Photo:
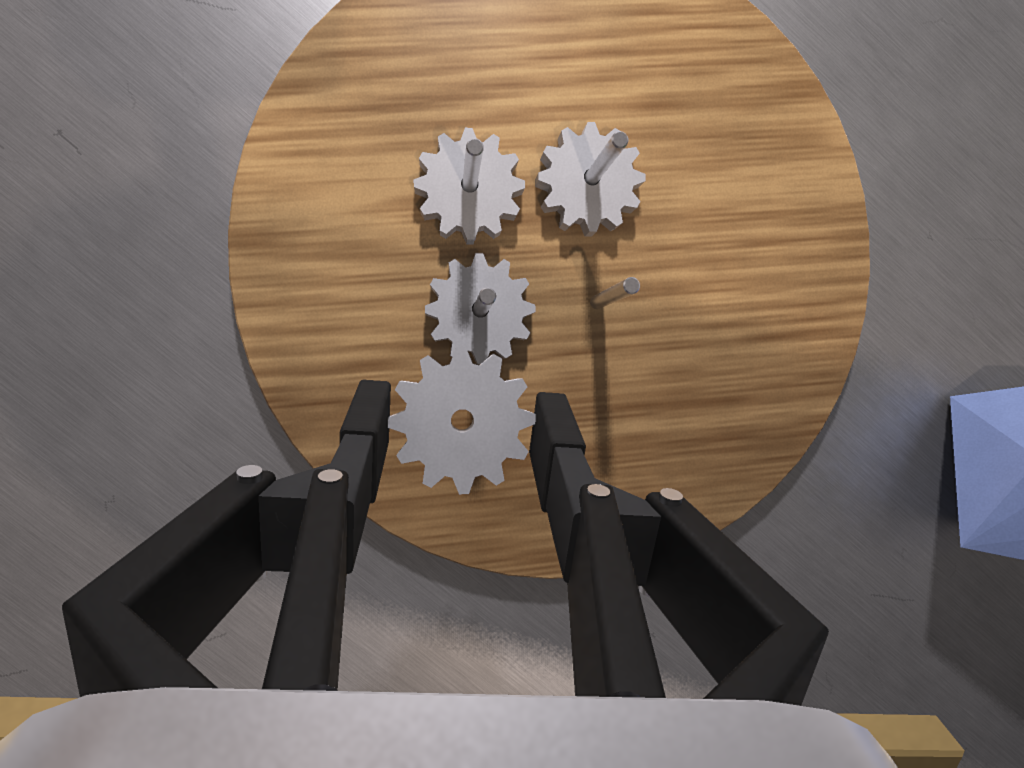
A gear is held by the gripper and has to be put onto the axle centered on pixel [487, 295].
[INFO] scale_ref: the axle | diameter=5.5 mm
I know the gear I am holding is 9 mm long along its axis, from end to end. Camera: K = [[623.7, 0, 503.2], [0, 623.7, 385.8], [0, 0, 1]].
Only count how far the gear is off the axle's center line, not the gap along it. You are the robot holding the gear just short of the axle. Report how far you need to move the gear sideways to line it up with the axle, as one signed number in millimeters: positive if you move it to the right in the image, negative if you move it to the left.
+8 mm

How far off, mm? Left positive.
8 mm

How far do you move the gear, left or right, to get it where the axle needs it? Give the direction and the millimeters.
8 mm right

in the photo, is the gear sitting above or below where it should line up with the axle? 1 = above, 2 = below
2
